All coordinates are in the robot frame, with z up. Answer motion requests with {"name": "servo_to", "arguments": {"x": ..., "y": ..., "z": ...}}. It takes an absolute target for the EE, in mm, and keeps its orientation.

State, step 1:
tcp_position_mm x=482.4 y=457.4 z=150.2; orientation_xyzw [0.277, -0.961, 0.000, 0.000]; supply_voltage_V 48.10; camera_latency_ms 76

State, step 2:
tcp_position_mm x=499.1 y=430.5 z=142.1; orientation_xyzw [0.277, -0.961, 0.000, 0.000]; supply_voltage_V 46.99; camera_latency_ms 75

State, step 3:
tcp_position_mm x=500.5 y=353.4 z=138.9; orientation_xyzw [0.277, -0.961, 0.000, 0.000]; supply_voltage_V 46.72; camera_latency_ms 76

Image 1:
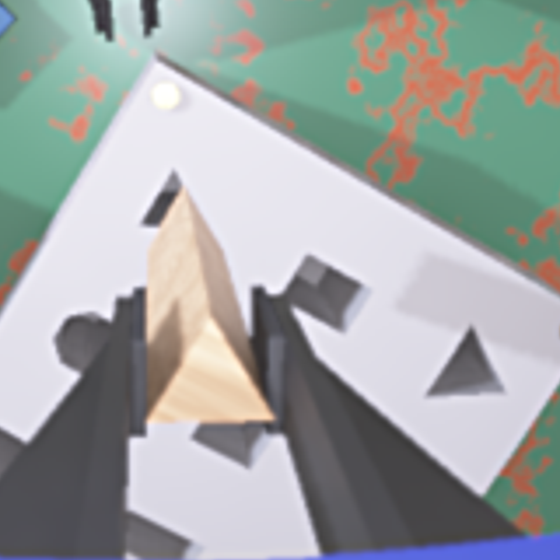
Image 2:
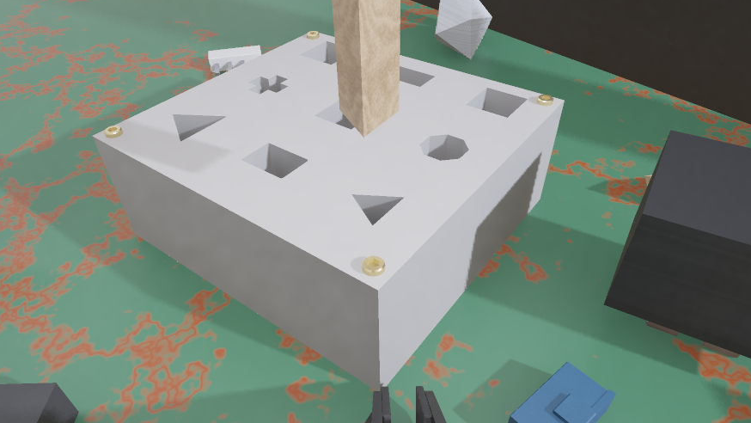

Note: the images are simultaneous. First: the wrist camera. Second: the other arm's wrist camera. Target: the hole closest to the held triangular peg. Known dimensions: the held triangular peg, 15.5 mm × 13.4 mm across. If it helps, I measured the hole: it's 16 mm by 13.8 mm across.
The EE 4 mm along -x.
{"name": "servo_to", "arguments": {"x": 496.5, "y": 353.4, "z": 138.9}}
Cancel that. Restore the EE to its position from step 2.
{"name": "servo_to", "arguments": {"x": 499.1, "y": 430.5, "z": 142.1}}
